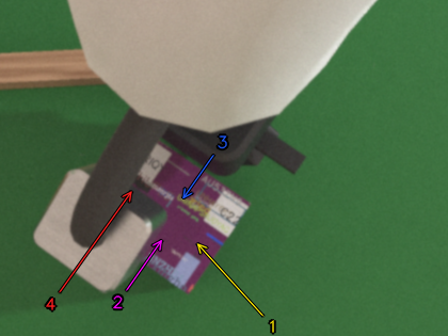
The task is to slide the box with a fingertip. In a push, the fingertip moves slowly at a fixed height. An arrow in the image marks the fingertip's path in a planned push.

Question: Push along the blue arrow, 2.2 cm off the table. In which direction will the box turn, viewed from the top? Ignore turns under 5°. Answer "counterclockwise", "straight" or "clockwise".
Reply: straight
